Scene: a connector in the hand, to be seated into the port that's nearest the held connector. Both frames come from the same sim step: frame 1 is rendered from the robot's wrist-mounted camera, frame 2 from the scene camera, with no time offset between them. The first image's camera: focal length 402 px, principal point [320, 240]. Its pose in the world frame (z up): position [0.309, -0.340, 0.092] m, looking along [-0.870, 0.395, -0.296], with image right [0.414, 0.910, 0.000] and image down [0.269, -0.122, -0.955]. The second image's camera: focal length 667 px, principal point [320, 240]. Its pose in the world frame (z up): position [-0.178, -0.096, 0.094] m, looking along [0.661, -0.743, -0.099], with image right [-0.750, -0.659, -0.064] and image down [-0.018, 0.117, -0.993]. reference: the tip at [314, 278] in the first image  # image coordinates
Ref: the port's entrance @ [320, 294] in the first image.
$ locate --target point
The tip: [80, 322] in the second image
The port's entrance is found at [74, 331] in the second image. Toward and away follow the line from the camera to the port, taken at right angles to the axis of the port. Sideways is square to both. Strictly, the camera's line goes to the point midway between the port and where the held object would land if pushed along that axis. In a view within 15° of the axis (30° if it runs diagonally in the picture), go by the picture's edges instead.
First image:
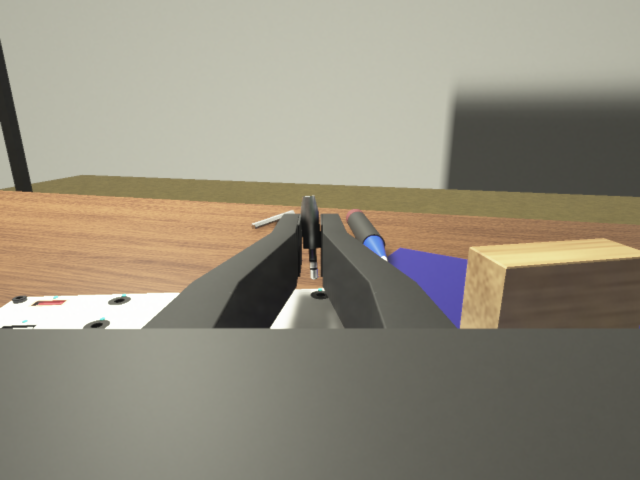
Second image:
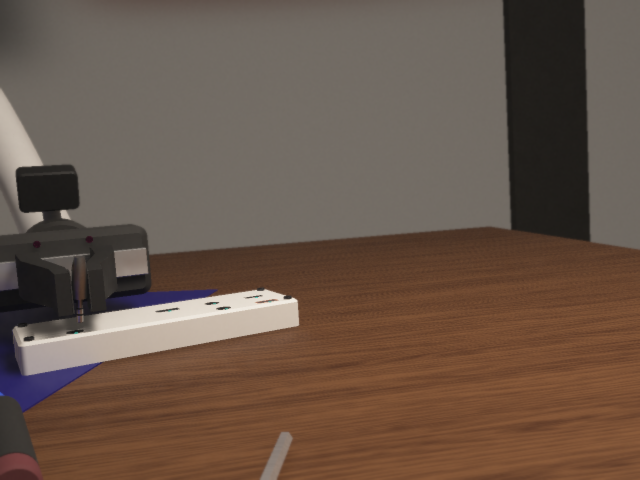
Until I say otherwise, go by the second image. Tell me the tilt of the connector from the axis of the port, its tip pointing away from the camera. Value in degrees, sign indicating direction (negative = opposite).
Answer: 8.8

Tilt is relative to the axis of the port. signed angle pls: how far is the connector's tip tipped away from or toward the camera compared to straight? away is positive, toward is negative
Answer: +8.8°

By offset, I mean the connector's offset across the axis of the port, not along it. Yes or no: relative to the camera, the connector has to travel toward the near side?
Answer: No

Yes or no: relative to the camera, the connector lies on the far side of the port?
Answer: No

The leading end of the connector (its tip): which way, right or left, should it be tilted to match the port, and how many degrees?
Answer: Right, 4.5°

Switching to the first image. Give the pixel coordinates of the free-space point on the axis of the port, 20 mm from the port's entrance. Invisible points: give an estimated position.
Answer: [320, 251]

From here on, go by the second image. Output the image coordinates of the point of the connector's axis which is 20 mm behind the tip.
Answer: [79, 286]

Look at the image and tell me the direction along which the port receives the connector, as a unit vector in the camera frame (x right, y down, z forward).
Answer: [0.06, 0.99, 0.10]

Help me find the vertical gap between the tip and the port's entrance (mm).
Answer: 5.8

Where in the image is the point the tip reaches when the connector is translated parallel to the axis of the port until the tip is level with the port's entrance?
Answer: [81, 332]

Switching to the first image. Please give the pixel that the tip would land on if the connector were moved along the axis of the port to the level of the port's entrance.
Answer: [314, 290]
